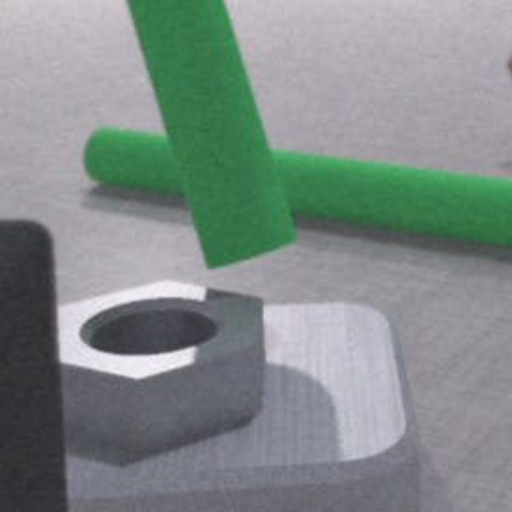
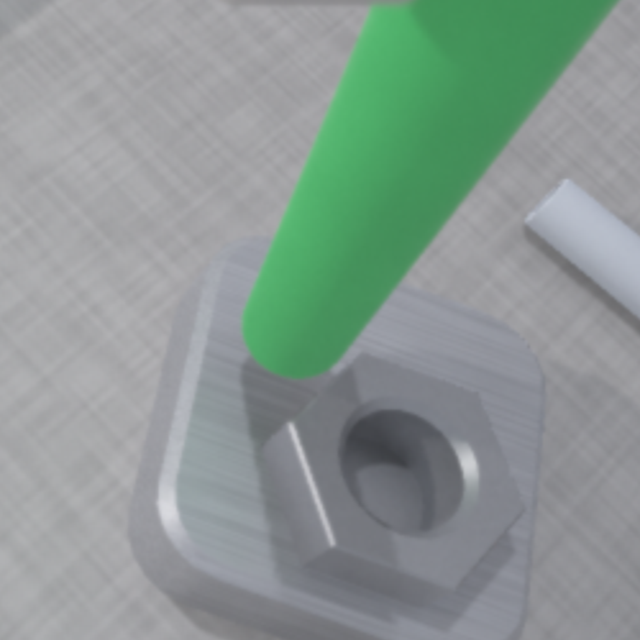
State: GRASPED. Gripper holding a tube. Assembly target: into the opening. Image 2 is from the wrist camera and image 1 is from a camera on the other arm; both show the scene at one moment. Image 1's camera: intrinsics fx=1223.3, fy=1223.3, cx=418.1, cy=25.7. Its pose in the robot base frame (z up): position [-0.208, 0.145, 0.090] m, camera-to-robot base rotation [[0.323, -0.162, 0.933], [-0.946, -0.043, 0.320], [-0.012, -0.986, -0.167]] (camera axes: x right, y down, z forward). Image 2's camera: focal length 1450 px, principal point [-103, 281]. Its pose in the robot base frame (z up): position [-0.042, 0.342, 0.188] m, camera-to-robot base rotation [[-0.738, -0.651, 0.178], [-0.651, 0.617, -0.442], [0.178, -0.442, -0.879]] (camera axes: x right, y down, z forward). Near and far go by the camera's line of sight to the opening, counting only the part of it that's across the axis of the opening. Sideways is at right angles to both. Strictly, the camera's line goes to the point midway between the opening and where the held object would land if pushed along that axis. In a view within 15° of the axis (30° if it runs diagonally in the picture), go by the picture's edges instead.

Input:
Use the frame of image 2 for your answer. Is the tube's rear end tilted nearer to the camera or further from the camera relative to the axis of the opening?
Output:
nearer
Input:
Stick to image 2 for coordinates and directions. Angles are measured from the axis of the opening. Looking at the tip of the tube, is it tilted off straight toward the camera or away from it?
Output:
Away
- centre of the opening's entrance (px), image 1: [153, 324]
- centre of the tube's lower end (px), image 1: [252, 253]
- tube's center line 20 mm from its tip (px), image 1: [213, 126]
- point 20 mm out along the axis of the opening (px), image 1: [146, 181]
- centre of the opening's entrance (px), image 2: [409, 465]
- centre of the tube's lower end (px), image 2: [296, 326]
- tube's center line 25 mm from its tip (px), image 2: [326, 274]
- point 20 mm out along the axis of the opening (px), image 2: [491, 409]
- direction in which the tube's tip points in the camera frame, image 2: [0.12, 0.27, 0.96]
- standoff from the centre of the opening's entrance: 3 mm
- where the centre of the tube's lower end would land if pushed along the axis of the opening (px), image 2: [287, 334]
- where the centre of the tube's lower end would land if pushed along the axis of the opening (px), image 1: [253, 269]
